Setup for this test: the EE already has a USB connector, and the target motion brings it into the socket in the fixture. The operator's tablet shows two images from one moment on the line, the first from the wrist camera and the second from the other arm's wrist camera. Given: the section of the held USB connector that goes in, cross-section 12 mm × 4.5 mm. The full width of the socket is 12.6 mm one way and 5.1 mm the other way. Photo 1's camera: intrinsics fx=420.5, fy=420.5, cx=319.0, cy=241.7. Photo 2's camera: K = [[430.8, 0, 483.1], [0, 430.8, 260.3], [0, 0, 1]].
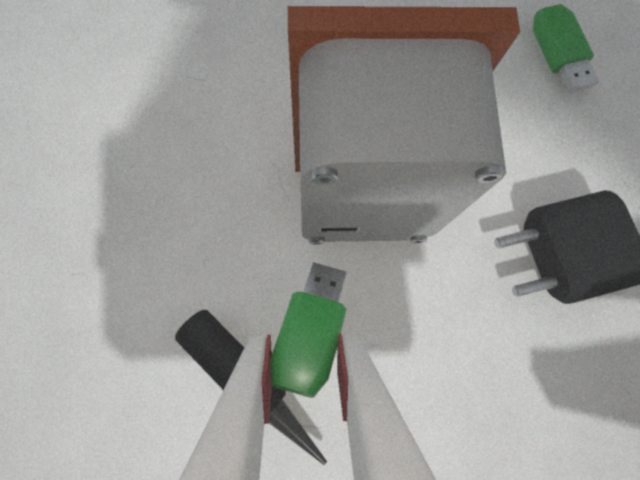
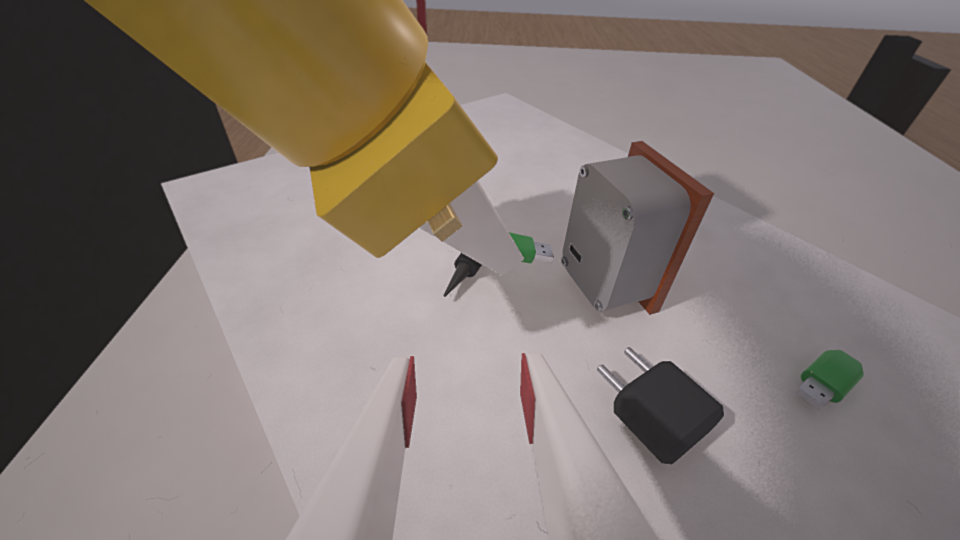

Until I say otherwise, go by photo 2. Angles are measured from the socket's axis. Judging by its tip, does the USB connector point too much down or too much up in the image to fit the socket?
down

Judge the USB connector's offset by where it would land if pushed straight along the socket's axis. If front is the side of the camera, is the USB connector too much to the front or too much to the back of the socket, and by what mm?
Too much to the back, 2.7 mm.

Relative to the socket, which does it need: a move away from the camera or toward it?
toward

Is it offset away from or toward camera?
Away

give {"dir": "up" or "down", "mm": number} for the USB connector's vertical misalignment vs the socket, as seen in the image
{"dir": "up", "mm": 2.8}

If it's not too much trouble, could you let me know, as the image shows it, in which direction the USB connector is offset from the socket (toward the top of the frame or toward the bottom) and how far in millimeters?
Toward the top of the frame, 2.8 mm

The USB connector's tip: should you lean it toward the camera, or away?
away

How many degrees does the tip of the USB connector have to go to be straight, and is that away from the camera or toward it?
2°, away from the camera
